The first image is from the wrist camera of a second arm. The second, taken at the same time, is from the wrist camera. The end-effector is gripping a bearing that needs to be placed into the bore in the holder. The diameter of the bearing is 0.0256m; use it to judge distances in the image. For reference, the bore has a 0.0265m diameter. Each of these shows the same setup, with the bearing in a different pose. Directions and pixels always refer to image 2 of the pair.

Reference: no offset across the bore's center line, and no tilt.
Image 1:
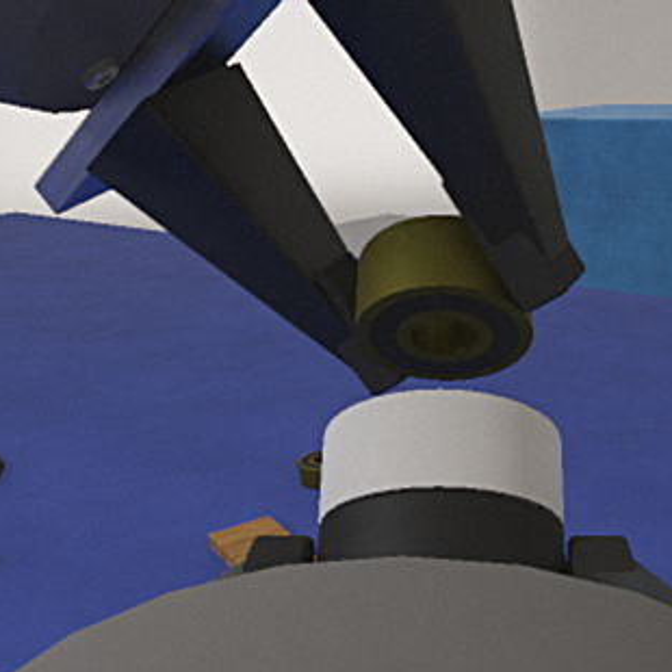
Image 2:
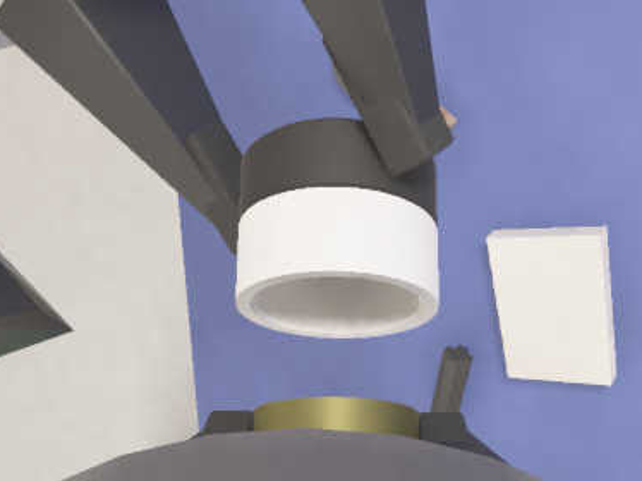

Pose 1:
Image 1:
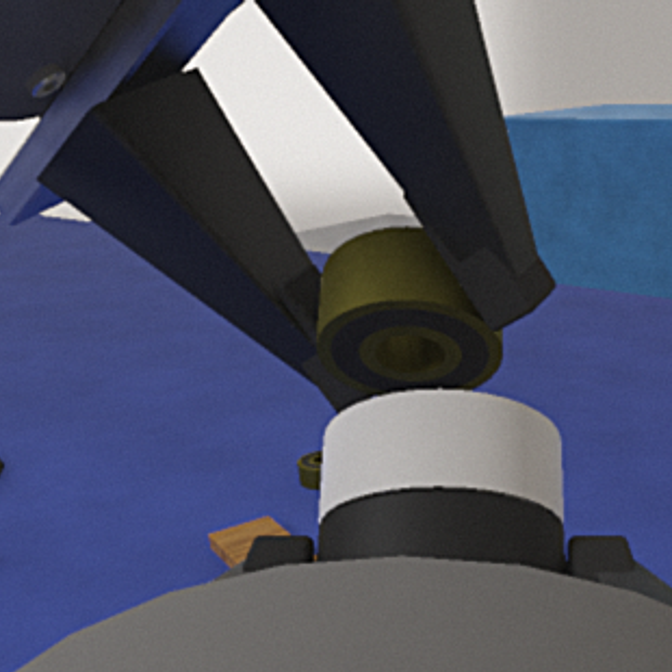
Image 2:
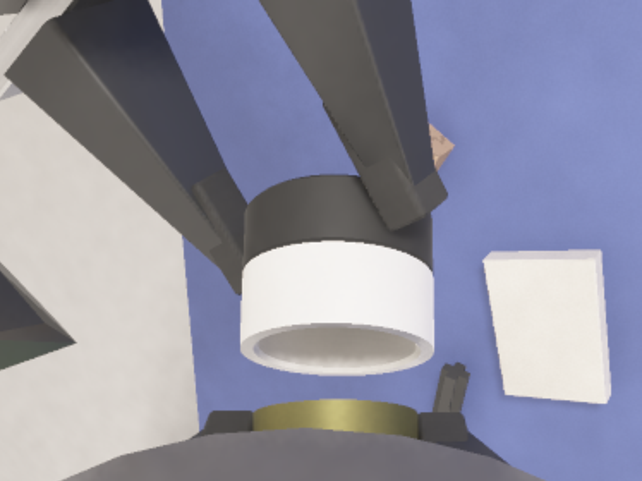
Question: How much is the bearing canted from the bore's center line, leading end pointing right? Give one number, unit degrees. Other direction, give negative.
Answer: -1.0
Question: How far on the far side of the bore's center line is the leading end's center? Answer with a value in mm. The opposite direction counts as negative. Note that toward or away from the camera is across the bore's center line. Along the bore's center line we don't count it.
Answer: -6.2
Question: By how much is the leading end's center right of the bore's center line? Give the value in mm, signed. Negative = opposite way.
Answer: -0.2
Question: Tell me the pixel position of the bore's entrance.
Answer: [337, 352]
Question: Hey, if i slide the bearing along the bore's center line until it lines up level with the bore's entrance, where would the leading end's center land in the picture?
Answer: [336, 342]

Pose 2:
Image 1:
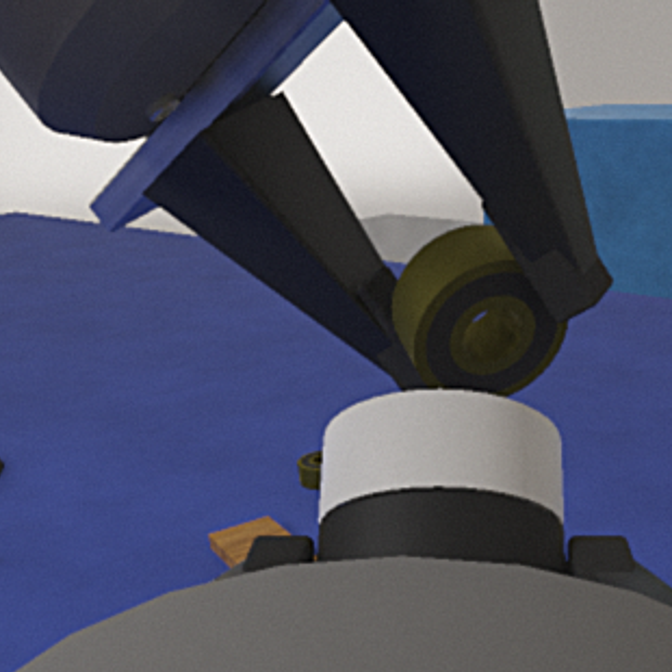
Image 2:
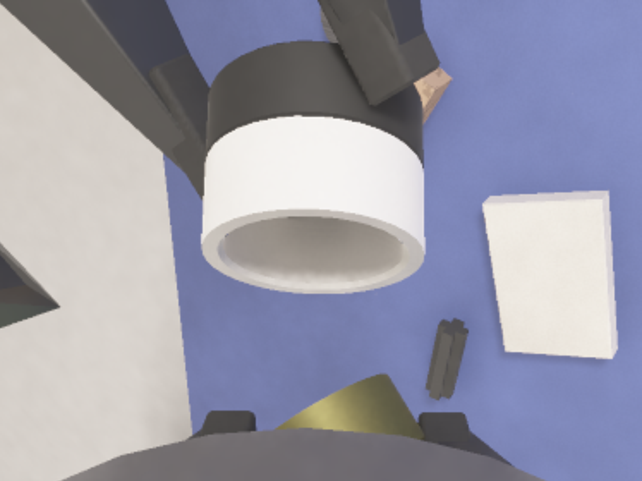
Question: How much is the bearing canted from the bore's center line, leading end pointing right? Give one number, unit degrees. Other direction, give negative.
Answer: -30.9
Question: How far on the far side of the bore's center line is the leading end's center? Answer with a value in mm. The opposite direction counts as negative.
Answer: 10.4
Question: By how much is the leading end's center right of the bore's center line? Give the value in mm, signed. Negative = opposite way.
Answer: 1.0
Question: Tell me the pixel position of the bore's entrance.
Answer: [314, 257]
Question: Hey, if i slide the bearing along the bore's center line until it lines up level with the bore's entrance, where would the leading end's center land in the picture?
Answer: [320, 282]

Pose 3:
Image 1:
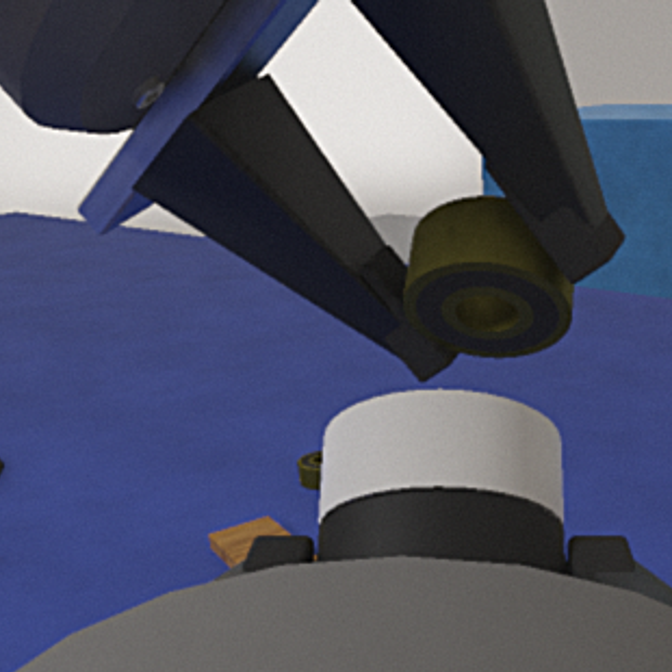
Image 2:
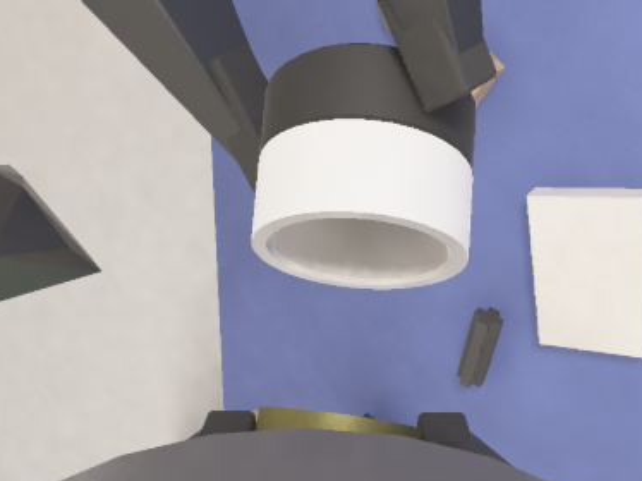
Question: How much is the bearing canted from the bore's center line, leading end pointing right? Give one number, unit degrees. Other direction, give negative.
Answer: 3.6
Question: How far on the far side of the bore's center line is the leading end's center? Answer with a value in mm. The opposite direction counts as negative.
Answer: 7.5
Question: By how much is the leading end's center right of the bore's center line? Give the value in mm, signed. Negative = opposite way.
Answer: -1.0
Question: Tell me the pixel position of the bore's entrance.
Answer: [360, 255]
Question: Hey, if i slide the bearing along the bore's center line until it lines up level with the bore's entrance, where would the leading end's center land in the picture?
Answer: [352, 271]

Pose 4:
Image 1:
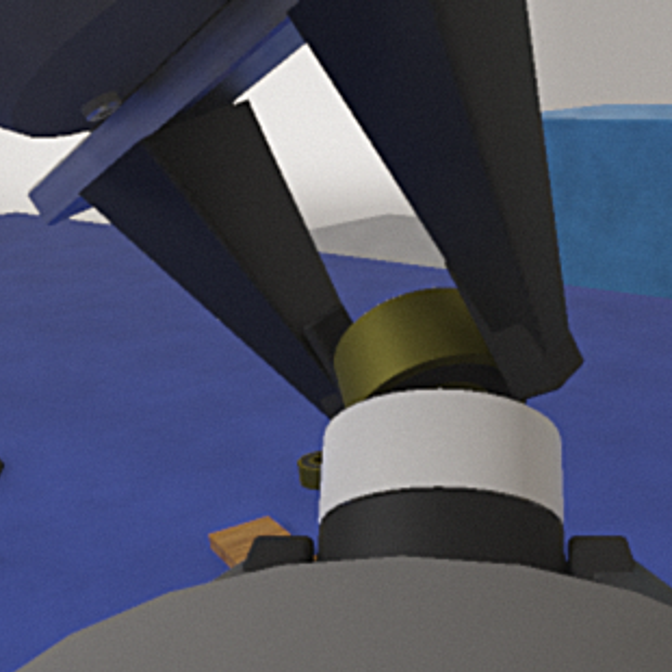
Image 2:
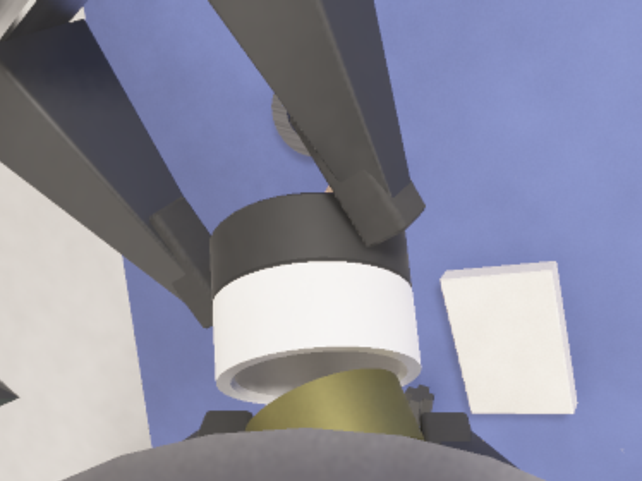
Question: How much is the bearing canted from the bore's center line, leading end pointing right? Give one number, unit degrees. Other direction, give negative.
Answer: -15.5
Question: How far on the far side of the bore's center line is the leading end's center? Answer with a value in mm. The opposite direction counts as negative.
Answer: -0.2
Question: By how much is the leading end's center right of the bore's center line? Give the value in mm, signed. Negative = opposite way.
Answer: 0.1
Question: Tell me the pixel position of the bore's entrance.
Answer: [320, 379]
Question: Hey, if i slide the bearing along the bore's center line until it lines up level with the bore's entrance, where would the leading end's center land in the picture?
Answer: [320, 379]
